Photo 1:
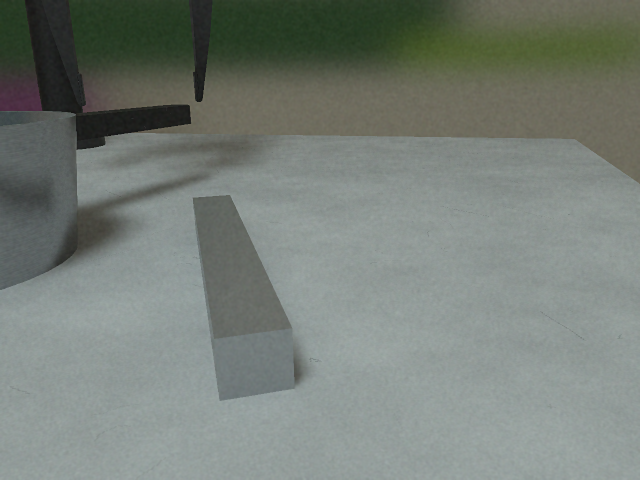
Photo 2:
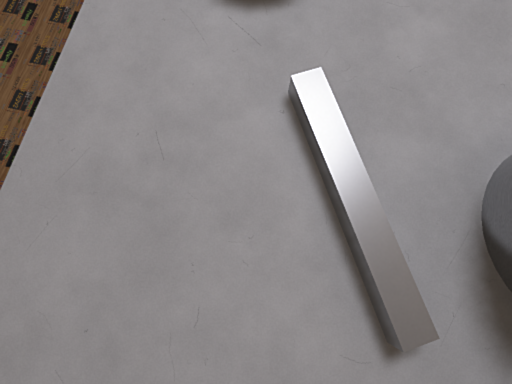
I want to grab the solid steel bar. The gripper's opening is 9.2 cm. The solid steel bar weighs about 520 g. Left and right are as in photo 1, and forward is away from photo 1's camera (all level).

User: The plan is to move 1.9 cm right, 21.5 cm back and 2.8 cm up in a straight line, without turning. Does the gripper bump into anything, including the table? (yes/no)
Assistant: no
